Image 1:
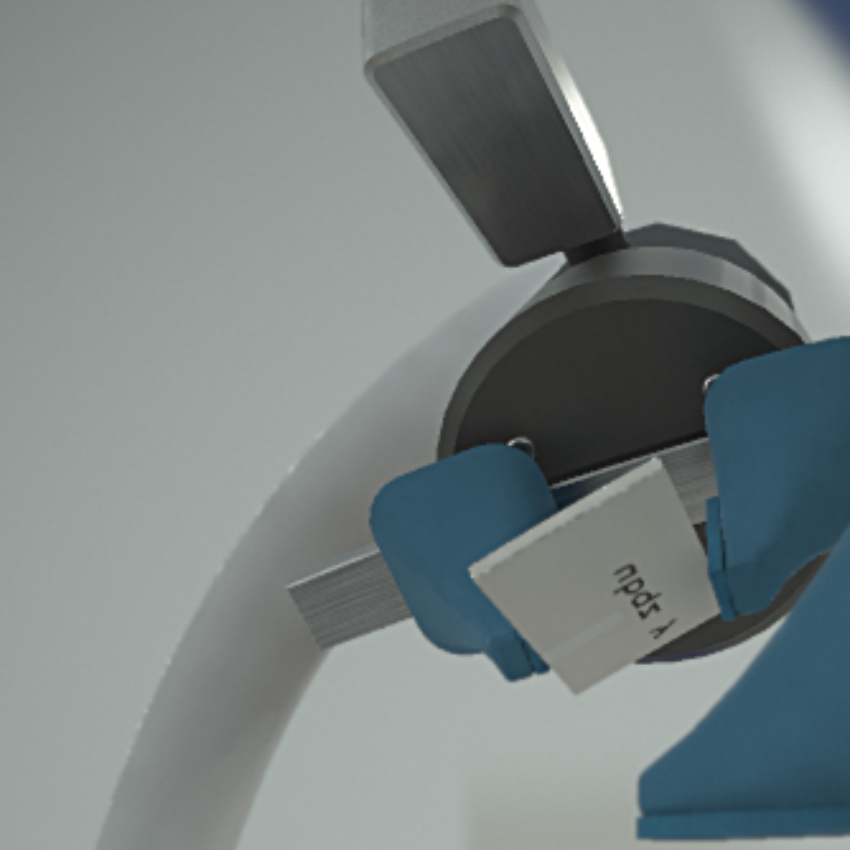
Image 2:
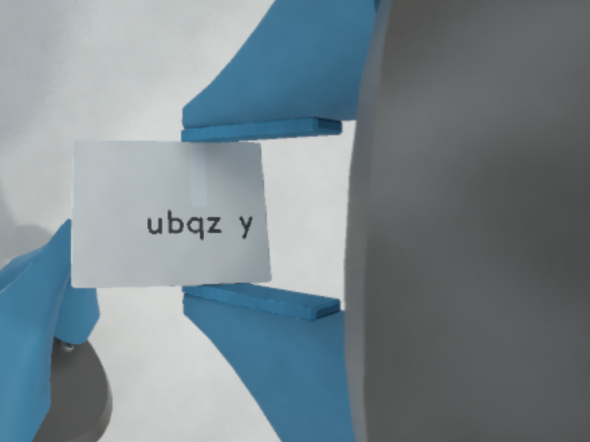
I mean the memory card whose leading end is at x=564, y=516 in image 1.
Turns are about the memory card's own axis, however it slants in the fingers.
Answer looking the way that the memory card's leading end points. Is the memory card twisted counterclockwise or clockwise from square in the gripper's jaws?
clockwise
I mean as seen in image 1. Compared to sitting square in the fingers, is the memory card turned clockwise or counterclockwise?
counterclockwise
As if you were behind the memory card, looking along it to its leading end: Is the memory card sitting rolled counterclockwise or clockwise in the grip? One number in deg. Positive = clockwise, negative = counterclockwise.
+17
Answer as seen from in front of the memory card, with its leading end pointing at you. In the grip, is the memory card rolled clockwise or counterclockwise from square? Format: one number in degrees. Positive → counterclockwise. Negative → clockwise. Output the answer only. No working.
+17
